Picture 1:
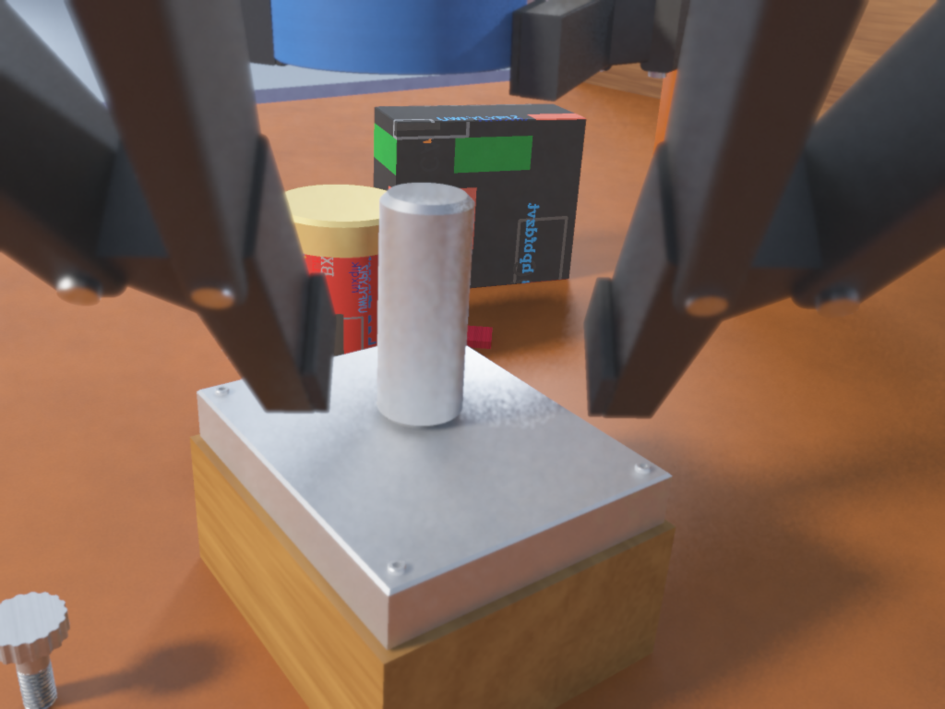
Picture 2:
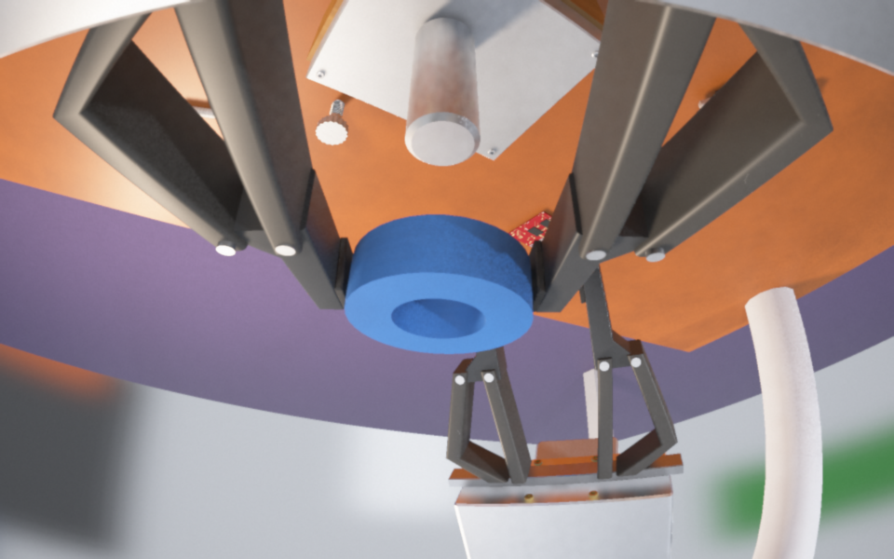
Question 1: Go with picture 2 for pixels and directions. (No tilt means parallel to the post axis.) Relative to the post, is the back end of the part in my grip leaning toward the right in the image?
No

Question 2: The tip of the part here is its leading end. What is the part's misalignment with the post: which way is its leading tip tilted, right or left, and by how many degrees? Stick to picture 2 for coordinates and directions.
Right, 2 degrees

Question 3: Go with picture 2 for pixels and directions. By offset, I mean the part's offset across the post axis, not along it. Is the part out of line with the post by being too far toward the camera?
No

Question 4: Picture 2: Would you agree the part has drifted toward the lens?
No

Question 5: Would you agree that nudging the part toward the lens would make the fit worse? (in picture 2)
No
